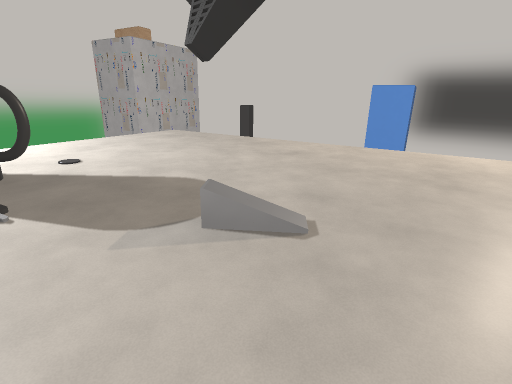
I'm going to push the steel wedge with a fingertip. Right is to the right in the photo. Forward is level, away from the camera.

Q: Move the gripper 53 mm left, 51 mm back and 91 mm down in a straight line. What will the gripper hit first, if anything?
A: Nothing
